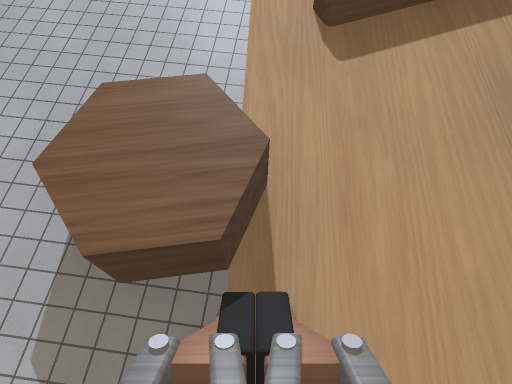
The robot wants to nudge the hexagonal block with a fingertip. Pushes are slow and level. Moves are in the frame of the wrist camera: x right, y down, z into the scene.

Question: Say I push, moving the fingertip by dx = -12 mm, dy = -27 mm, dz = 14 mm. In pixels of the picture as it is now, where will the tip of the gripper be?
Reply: (219, 222)

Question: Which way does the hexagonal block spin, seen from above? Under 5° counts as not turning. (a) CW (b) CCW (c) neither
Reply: b

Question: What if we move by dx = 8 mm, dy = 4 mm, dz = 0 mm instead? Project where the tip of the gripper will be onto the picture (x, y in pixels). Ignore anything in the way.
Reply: (281, 330)

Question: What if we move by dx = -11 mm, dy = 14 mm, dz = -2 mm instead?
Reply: (218, 364)
